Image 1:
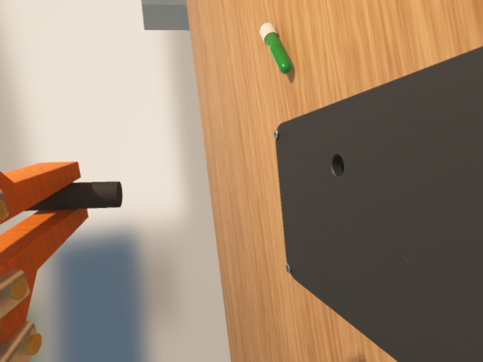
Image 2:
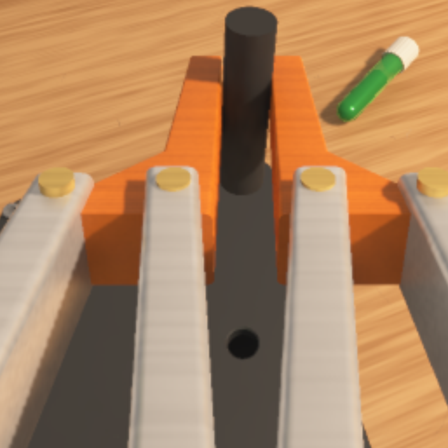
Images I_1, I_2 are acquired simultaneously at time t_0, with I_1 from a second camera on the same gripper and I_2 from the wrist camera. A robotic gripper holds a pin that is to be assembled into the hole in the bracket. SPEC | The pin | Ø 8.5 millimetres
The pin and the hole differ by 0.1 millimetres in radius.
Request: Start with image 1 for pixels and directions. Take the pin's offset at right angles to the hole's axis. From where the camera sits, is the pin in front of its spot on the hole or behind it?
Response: in front

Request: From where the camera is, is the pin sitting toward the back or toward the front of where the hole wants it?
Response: front

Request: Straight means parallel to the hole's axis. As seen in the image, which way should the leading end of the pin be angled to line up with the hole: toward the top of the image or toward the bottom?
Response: top

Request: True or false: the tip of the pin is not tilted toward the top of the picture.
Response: True

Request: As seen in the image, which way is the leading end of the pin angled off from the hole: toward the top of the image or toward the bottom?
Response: bottom

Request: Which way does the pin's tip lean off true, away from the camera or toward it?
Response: Toward

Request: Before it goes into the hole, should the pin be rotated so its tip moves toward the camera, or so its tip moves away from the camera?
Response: It should be rotated so its tip moves away from the camera.

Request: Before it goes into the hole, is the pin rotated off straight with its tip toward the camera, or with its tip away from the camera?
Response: It's rotated with its tip toward the camera.

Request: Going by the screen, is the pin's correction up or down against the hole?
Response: The correction is up on the screen.

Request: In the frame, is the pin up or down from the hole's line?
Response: It's down from the line in the frame.
